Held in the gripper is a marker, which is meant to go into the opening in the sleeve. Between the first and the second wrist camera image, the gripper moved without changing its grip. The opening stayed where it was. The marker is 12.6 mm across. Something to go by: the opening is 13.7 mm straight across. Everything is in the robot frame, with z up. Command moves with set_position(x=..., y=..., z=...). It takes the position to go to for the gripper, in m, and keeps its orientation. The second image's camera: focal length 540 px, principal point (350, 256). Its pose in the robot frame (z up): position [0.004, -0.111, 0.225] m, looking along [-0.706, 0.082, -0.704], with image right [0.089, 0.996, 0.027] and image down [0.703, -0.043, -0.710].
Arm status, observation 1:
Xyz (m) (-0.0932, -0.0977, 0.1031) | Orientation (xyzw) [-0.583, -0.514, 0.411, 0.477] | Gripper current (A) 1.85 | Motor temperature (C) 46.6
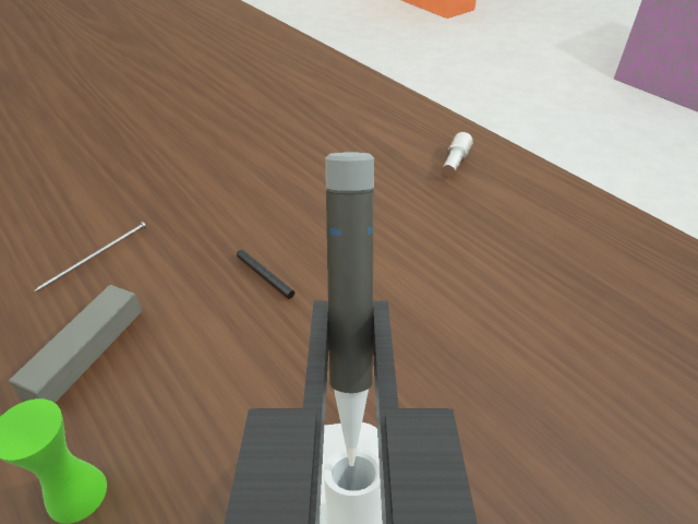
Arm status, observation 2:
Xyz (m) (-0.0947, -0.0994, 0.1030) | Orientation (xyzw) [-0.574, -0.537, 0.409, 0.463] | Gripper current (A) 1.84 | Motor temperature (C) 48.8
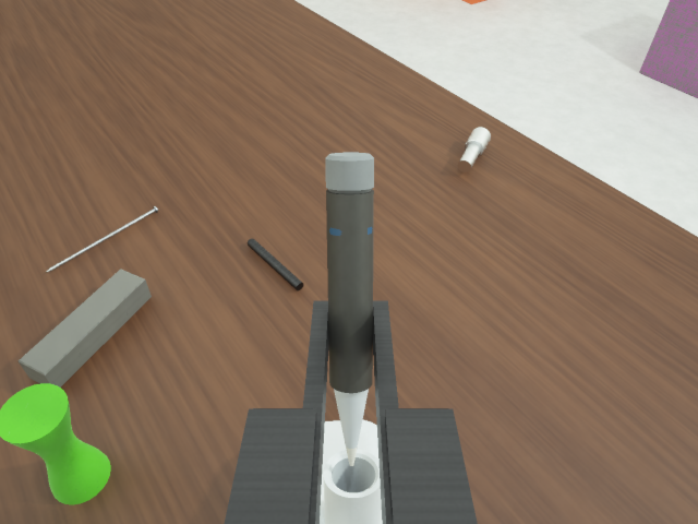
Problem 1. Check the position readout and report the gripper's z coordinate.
0.1030
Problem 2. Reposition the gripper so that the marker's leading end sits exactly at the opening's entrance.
set_position(x=-0.0933, y=-0.0989, z=0.1008)
